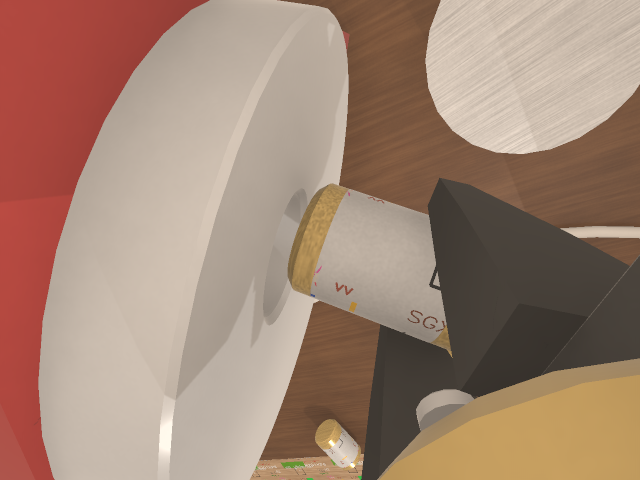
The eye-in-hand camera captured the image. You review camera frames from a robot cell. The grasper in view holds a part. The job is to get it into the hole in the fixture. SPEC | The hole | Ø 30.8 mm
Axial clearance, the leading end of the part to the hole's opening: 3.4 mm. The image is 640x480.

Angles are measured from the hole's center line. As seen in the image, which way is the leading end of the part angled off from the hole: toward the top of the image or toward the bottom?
top
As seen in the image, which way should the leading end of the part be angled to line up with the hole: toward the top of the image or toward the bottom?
bottom
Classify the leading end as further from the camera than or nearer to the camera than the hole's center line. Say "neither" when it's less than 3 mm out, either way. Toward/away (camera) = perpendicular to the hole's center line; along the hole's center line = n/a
neither
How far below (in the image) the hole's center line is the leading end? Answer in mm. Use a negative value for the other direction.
-6
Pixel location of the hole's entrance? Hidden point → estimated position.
(288, 256)
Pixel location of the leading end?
(306, 234)
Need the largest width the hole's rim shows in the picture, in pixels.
128 px
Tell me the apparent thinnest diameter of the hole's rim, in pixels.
27 px
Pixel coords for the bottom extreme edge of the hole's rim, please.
(273, 317)
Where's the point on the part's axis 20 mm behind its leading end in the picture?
(386, 263)
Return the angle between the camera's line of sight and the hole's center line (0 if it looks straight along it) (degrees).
78°
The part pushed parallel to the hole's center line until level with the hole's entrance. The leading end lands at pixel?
(293, 231)
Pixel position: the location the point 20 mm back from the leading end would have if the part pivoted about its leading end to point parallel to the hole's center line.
(389, 253)
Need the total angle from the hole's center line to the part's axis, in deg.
7°
